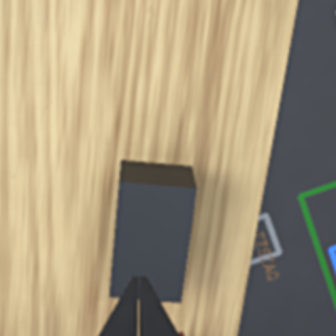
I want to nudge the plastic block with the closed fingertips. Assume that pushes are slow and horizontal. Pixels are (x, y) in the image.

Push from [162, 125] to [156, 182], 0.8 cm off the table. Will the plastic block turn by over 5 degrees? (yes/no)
no
